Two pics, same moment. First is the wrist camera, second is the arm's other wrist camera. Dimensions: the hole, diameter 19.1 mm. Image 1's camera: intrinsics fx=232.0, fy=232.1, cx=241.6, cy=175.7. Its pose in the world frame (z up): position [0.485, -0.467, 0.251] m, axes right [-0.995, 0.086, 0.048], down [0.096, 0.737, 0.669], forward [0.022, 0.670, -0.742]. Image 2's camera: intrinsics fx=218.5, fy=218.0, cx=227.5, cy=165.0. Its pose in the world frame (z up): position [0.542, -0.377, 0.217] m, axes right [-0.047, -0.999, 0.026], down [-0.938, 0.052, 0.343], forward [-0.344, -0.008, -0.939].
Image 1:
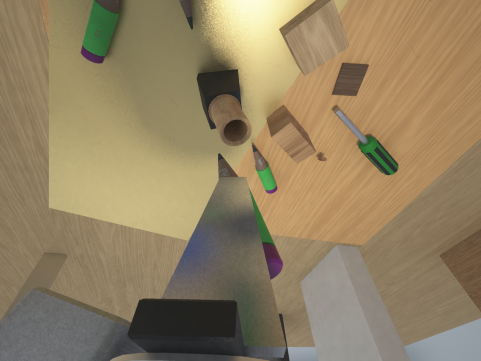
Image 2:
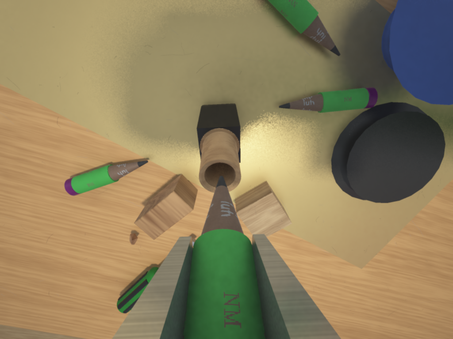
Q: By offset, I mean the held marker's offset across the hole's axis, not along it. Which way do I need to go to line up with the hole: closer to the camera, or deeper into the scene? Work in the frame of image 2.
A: Deeper into the scene.

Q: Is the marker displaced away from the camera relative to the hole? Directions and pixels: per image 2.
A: No
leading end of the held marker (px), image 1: [219, 154]
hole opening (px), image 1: [236, 132]
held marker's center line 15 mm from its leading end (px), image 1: [224, 167]
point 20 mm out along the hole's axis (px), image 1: [243, 146]
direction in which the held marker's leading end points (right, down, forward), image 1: [-0.28, -0.63, 0.73]
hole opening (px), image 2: [220, 177]
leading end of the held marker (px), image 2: [221, 177]
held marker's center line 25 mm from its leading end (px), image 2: [222, 218]
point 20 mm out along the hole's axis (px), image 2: [220, 200]
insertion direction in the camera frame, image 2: [-0.04, -0.55, 0.83]
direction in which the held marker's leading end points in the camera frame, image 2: [-0.04, -0.55, 0.83]
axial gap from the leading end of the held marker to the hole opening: 25 mm
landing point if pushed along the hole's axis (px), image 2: [220, 150]
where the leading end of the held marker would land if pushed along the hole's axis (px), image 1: [212, 135]
